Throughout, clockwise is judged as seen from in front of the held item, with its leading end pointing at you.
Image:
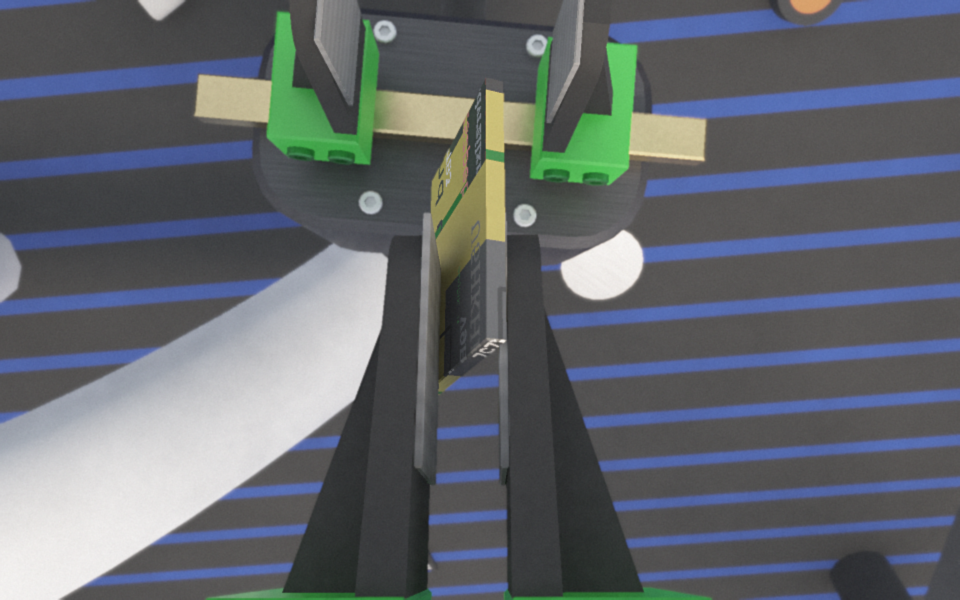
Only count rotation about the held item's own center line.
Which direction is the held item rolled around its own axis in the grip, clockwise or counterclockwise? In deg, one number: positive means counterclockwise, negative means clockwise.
20
